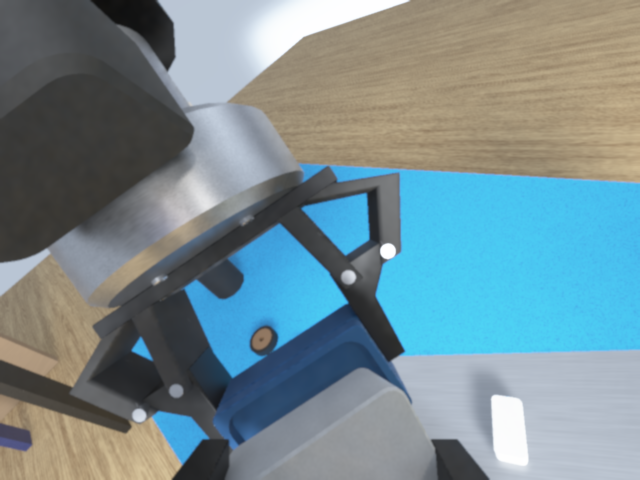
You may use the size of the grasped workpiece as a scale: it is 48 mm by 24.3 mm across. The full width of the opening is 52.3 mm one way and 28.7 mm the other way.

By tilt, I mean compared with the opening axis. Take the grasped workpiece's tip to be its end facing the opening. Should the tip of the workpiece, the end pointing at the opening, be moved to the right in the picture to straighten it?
Yes
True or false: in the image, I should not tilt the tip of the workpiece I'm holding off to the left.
True
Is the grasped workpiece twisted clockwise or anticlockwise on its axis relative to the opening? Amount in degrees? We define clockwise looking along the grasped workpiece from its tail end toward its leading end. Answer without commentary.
clockwise, 6.9°
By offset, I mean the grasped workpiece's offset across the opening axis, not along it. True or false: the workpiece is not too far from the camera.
False
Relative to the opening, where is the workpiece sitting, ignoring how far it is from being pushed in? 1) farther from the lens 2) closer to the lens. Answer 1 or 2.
1
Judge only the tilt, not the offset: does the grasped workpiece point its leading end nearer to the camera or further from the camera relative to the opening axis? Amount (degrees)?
further, 17.4°
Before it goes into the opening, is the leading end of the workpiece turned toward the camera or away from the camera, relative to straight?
away
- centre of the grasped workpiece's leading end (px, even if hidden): (318, 444)
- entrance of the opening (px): (313, 412)
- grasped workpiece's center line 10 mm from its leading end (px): (325, 461)
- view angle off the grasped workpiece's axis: 23.9°
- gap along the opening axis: 10.8 mm
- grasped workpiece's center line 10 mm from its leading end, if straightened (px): (319, 473)
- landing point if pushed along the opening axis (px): (317, 419)
